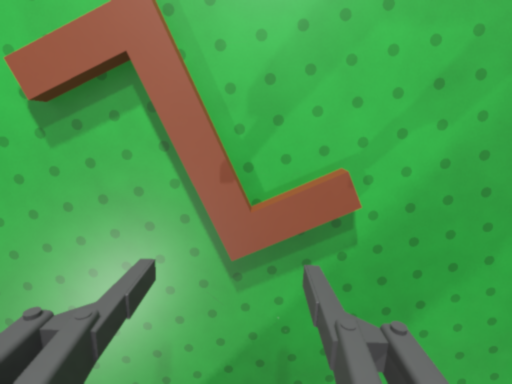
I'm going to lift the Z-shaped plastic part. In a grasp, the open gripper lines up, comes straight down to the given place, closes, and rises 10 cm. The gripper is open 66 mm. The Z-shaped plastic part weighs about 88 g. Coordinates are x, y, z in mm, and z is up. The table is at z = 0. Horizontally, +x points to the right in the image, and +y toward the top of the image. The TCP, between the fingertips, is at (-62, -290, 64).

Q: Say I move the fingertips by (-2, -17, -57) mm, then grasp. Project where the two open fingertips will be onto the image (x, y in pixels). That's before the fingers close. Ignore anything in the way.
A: (185, 250) and (285, 254)

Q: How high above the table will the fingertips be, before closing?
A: 7 mm

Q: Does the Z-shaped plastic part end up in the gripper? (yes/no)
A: no

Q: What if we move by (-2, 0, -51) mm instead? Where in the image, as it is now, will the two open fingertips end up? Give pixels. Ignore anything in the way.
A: (181, 229) and (288, 233)
